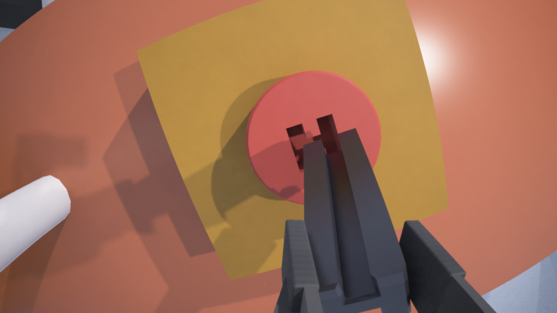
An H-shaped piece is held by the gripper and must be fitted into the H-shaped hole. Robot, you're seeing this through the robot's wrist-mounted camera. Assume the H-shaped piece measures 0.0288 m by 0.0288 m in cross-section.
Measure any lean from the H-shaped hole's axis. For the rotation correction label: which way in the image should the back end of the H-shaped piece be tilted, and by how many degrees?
Right, 5°
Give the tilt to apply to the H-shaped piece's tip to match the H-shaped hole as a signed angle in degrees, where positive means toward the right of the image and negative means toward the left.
-5°
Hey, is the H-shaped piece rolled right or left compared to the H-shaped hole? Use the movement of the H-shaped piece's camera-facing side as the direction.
Left
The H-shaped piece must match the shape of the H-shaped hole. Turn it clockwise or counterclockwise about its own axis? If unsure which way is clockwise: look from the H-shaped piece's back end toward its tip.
Clockwise
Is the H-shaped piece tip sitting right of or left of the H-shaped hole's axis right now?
Right
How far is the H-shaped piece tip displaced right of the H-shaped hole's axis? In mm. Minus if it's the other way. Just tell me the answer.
8.7
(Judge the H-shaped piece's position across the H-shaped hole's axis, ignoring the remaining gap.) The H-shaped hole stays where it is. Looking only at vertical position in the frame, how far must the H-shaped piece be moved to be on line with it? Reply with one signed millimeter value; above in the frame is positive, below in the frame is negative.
+3.7 mm
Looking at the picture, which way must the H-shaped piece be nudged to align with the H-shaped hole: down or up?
Up
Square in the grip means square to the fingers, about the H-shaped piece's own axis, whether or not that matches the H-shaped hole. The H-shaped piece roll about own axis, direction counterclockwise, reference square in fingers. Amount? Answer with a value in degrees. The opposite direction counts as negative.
26
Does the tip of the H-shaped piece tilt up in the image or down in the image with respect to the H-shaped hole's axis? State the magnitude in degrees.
Up, 15°
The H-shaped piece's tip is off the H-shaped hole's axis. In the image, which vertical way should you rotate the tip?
Down
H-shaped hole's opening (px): (316, 143)
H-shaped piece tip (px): (337, 157)
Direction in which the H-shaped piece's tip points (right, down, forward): [0.07, -0.49, 0.87]
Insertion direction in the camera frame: [-0.02, -0.24, 0.97]
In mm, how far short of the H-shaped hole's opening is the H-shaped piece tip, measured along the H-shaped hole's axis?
Unclear when looking along the axis: probably 13 to 31 mm. A look from the side would help.
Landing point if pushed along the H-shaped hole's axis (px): (329, 149)
